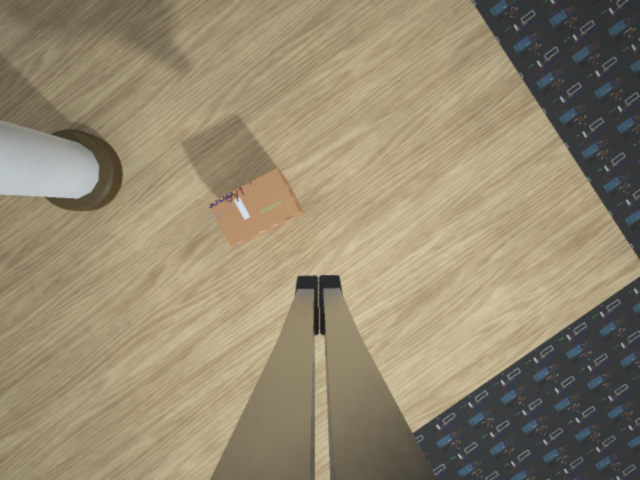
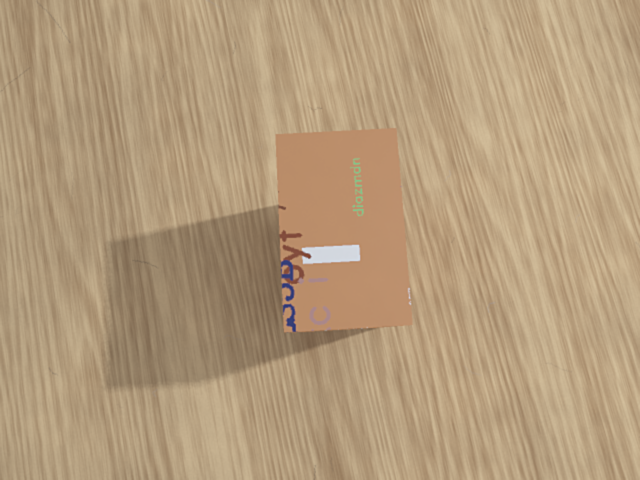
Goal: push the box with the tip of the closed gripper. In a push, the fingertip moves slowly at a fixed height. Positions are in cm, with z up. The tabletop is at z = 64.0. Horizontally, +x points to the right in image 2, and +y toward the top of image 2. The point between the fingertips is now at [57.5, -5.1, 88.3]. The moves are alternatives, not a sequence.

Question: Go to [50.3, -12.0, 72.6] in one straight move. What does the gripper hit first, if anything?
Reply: The box

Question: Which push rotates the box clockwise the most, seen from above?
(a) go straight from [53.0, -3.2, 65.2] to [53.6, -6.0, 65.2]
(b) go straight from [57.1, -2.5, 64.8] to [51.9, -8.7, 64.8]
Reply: (a)

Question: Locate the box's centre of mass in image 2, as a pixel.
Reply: [336, 249]

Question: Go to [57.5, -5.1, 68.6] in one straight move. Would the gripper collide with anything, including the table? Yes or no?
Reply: No

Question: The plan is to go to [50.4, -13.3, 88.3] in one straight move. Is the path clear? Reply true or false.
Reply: true

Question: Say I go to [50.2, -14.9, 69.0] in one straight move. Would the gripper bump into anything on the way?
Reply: Yes.

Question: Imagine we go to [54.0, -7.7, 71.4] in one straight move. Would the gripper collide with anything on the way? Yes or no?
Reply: Yes
